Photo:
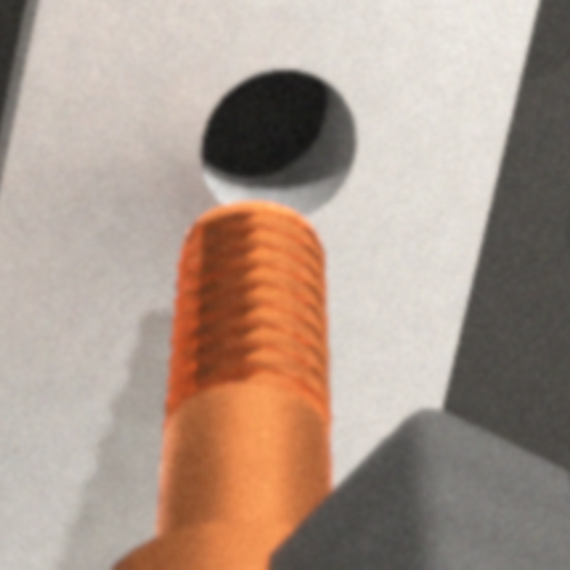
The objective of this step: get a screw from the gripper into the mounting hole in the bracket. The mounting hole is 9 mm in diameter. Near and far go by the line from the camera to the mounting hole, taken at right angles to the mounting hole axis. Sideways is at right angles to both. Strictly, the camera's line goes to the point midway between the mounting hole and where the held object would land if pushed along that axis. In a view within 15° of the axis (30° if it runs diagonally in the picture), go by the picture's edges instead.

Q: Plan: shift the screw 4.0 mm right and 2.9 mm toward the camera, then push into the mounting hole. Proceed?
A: Not yet. Swing the screw's tail end 19.3° right and 12.9° toward the camera, pivoting on its tip. Then make that move, and slide it straight in.

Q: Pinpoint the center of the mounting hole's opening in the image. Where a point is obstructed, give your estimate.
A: (279, 146)

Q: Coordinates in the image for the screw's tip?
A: (252, 253)

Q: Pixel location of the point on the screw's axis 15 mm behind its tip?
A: (245, 500)

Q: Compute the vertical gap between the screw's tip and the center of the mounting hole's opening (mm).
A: 3.9 mm

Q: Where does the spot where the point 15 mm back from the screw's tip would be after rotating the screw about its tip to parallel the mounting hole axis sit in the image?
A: (319, 400)

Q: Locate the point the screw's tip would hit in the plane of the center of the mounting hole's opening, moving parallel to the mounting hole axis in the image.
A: (238, 223)
